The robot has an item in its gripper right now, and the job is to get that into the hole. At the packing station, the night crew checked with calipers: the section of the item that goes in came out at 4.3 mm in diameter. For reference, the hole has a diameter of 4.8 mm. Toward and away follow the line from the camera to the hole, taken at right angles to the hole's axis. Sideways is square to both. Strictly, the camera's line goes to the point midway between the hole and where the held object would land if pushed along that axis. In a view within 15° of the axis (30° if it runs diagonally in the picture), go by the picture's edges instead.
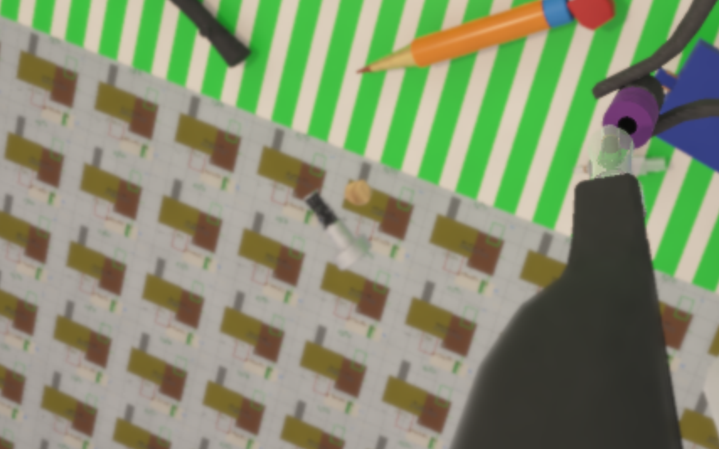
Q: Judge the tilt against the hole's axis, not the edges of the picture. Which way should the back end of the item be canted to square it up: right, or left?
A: It should be canted left.

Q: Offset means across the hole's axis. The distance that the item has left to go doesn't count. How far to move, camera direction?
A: 3.0 mm toward the camera.

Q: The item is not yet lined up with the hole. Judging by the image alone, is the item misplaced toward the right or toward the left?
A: Toward the left

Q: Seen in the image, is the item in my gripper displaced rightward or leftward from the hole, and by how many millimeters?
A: Leftward, 3.0 mm

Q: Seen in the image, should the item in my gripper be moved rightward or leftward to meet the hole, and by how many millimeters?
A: Rightward, 3.0 mm

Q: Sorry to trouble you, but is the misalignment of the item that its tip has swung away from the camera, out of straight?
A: Yes

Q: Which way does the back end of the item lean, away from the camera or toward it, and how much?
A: Toward the camera, 7 degrees.

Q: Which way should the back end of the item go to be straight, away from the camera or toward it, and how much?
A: Away from the camera, 7 degrees.
